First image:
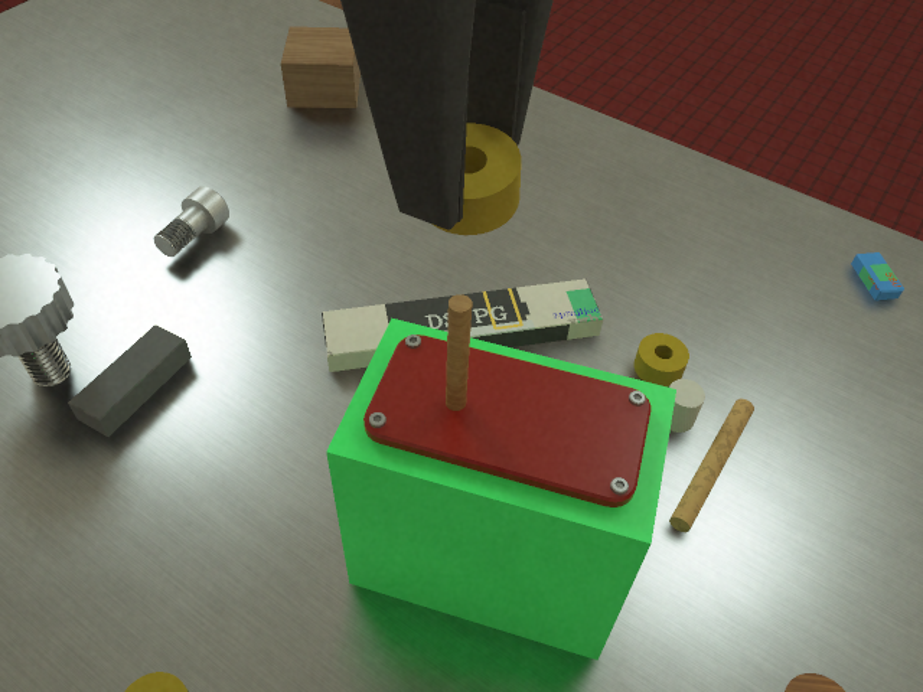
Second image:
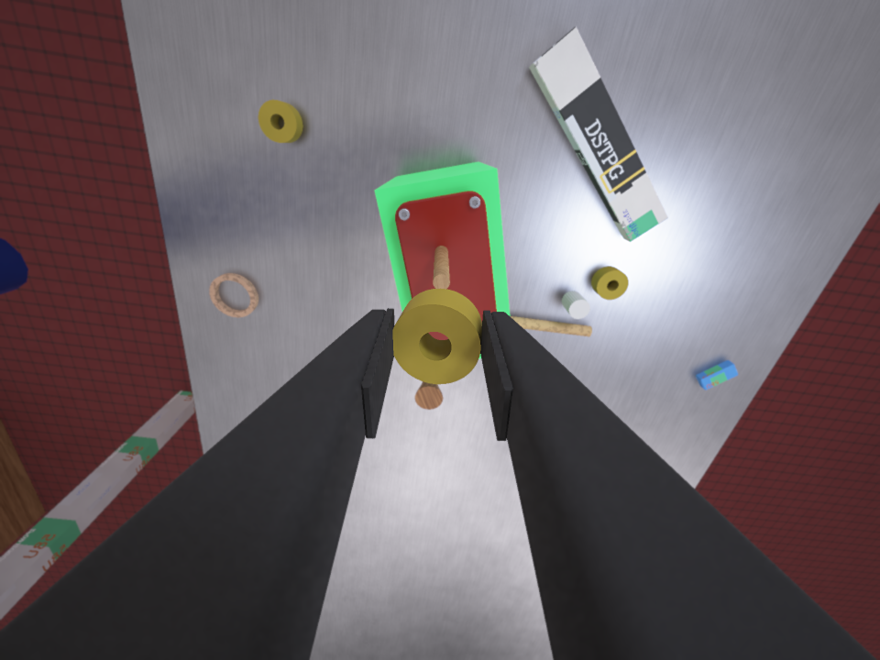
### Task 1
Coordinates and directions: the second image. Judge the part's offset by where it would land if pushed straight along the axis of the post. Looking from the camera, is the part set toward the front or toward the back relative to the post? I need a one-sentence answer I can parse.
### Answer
It is set toward the back.

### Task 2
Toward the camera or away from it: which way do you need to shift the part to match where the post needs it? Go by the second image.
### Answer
Toward

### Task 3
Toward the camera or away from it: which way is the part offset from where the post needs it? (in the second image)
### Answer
Away

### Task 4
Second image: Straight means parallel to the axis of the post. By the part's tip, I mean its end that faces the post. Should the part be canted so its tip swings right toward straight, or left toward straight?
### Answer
Left

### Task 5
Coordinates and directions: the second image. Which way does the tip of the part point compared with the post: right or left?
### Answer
Right

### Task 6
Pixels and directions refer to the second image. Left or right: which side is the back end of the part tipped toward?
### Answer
Left
